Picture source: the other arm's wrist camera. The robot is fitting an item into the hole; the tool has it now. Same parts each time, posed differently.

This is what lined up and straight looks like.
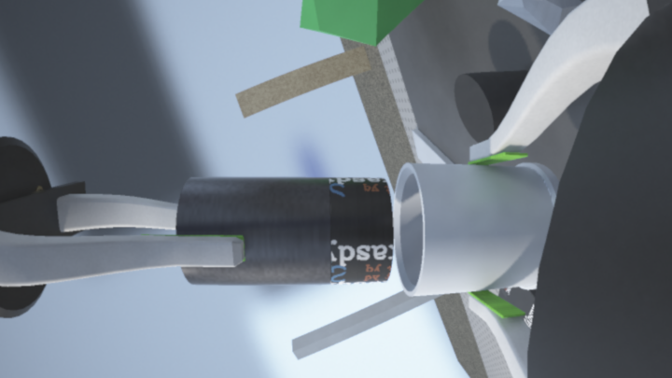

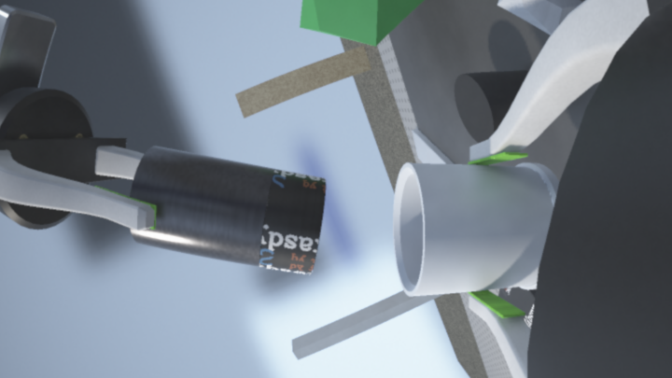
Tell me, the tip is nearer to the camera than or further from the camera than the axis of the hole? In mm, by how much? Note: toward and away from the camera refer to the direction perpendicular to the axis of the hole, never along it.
12 mm further
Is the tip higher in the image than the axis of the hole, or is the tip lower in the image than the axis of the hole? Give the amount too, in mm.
2 mm higher
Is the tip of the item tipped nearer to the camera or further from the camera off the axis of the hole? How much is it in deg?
5.1° further
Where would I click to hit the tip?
[317, 226]
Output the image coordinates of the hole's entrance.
[406, 229]
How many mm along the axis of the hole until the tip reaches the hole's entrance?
28 mm

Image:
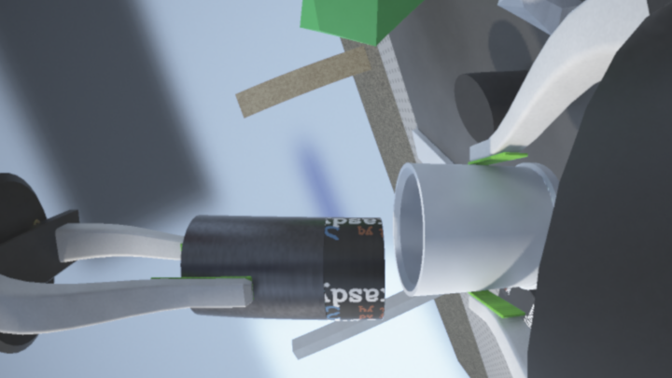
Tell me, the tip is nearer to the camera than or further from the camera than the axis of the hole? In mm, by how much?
3 mm further
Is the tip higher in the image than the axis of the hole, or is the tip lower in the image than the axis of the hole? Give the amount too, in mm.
12 mm lower
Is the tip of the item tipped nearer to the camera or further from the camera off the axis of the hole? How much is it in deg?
5.3° nearer
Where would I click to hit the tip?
[381, 268]
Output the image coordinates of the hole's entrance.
[406, 229]
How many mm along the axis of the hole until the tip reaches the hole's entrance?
8 mm

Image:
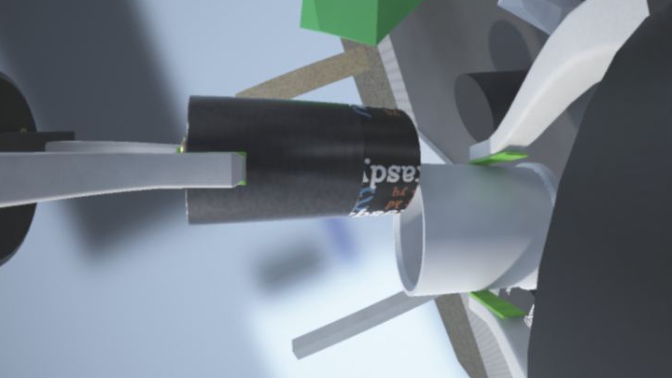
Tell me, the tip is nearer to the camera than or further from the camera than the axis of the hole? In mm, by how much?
2 mm nearer
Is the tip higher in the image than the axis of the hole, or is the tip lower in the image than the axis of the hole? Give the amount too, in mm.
21 mm higher
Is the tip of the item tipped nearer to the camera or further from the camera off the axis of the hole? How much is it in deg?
18.0° further
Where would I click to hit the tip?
[392, 161]
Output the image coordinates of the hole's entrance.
[406, 229]
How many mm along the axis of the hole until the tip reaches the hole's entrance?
5 mm

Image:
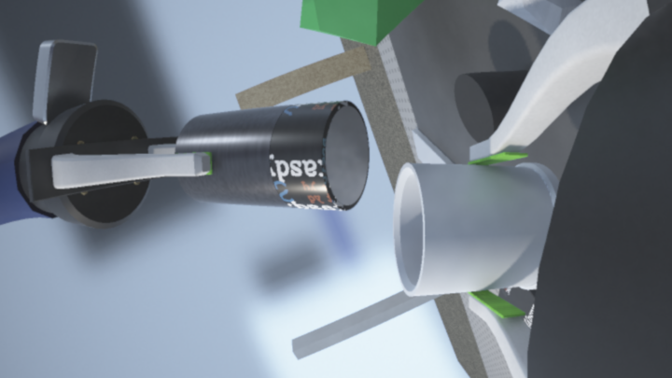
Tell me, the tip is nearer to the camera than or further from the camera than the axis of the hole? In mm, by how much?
5 mm nearer
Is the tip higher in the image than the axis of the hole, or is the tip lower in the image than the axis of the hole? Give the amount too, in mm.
23 mm higher
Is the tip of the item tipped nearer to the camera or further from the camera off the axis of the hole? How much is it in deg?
30.4° nearer
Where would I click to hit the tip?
[349, 155]
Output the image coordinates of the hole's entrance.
[406, 229]
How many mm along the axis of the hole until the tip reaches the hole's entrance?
19 mm

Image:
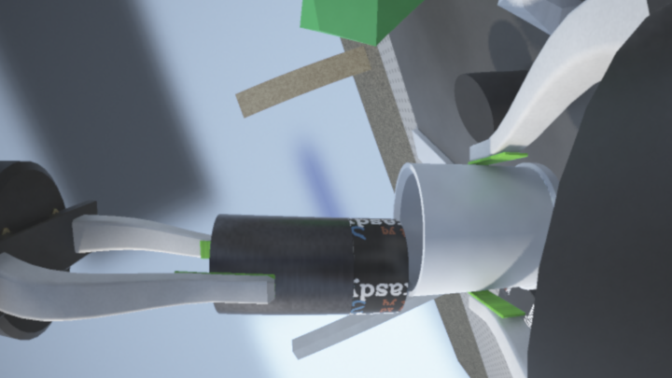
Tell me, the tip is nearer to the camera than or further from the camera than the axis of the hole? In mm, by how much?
13 mm further
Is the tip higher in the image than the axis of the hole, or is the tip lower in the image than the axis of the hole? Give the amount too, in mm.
12 mm lower
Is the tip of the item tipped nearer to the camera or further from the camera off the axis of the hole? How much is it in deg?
3.2° further
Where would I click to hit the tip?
[395, 265]
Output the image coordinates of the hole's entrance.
[406, 229]
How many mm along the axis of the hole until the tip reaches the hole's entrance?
1 mm

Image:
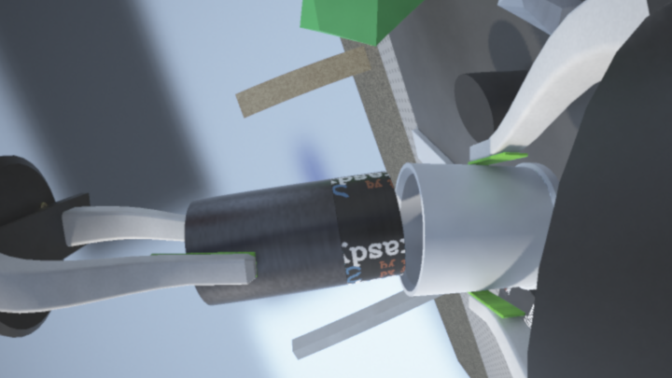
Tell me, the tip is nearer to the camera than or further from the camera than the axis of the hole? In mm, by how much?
1 mm nearer
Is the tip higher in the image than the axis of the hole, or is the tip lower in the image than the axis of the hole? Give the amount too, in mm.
2 mm higher
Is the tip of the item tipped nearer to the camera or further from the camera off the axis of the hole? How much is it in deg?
1.8° nearer
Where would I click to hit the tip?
[392, 223]
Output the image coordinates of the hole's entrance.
[406, 229]
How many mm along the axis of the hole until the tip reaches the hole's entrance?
5 mm

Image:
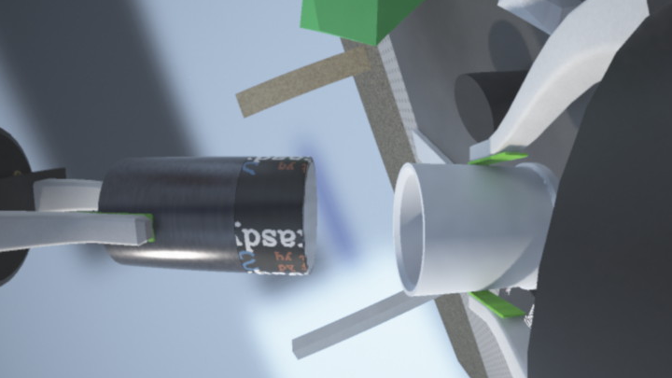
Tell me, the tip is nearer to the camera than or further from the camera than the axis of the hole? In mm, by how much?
11 mm nearer
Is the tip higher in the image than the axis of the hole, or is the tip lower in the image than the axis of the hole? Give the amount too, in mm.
4 mm higher
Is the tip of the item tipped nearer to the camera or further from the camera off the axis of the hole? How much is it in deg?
6.6° nearer
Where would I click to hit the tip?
[311, 215]
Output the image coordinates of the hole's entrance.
[406, 229]
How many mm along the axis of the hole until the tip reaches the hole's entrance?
30 mm
